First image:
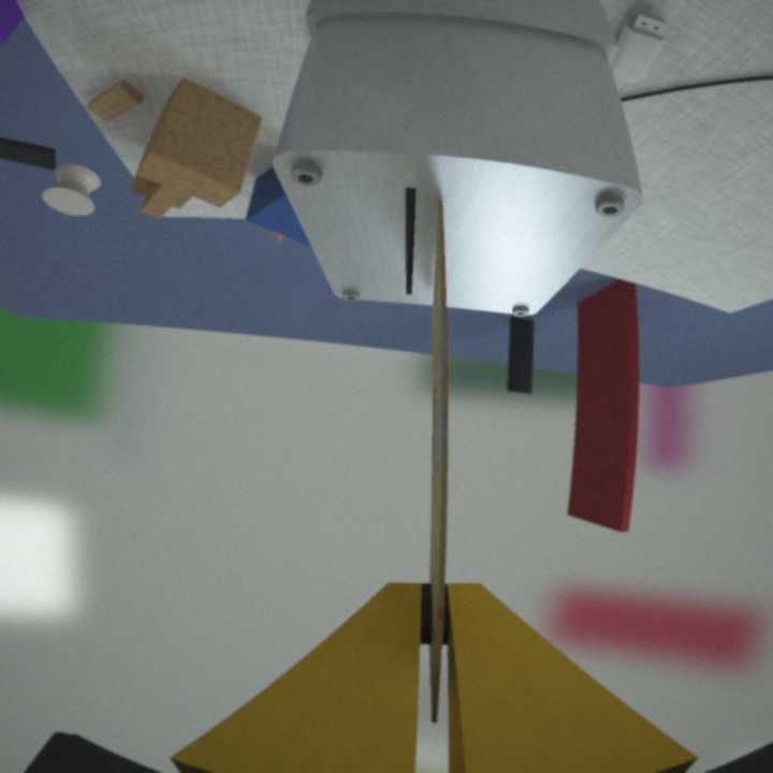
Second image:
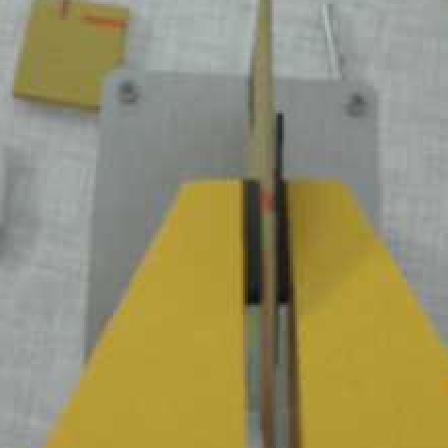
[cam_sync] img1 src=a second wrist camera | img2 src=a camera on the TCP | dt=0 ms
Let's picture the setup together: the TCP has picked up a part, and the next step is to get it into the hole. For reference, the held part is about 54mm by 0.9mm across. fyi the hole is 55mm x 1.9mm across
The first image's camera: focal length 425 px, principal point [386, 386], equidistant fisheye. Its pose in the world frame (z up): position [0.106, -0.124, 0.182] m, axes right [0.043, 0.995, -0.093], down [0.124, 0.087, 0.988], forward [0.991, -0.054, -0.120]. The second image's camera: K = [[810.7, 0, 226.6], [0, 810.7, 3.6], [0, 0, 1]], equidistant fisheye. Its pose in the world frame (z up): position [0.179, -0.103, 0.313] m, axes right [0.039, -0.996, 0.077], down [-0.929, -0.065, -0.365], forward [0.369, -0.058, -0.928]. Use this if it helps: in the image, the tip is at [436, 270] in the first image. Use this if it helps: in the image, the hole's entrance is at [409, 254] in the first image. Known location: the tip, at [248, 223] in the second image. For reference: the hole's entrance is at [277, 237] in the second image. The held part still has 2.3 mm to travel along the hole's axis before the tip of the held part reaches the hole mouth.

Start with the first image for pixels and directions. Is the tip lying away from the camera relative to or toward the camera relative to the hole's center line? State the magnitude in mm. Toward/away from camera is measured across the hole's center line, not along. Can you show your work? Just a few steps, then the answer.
Tip at [436, 270], hole at [409, 254]
Gap along the axis ≈ 2.3 mm
Pushed straight in, it lands at [437, 261]
Its miss has a component of 4.4 px away from the camera
Scale that way ≈ 1.79 px/mm
Offset = 4.4 / 1.79 = 2.5 mm
Final answer: 2.5 mm away
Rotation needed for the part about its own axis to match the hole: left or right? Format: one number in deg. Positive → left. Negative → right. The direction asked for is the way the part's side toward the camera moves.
-2
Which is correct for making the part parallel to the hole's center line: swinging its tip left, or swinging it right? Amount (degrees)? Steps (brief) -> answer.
Tip at [436, 270]
50 mm back along its center line: [437, 495]
If it were straight, that would be at [418, 492]
The difference has a component of 17.8 px right
At about 4.77 px/mm, that's 17.8 / 4.77 = 3.7 mm
Its rear end leans asin(3.7 / 50) = 4° that way, so its tip points left
Final answer: 4° right
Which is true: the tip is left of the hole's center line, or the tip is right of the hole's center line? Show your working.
Tip at [436, 270], hole at [409, 254]
Gap along the axis ≈ 2.3 mm
Pushed straight in, it lands at [437, 261]
Its miss has a component of 27.8 px right
Scale that way ≈ 4.37 px/mm
Offset = 27.8 / 4.37 = 6.4 mm
Final answer: Right
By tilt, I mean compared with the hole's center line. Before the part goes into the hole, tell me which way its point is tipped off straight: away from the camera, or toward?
Away
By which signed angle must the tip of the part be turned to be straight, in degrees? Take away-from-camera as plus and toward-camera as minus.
-5°
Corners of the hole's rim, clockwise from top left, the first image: [405, 188], [416, 189], [412, 294], [405, 293]
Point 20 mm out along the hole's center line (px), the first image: [402, 339]
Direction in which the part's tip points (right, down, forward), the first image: [0.02, -0.98, 0.21]
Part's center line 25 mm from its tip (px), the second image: [252, 220]
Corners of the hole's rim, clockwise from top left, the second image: [275, 114], [284, 114], [277, 363], [268, 363]
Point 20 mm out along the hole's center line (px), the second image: [291, 227]
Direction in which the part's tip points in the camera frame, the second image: [0.00, 0.29, 0.96]
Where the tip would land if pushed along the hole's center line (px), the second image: [247, 224]
